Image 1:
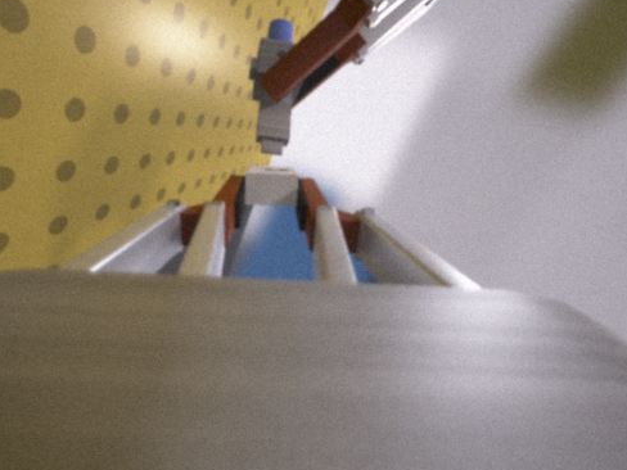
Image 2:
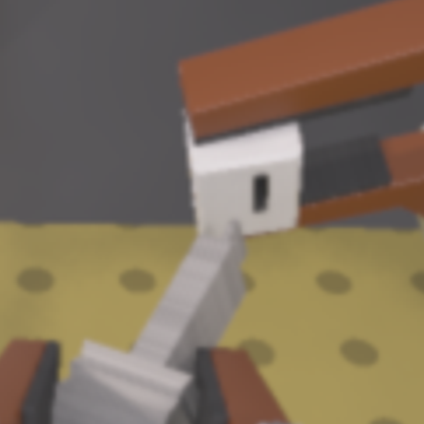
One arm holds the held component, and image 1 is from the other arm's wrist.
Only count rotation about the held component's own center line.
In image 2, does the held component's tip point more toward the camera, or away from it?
Away

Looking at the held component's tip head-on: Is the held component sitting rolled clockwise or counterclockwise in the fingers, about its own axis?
Clockwise

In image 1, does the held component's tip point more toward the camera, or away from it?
Toward

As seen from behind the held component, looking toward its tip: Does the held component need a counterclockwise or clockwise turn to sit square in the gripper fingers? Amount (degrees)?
Clockwise, 19 deg
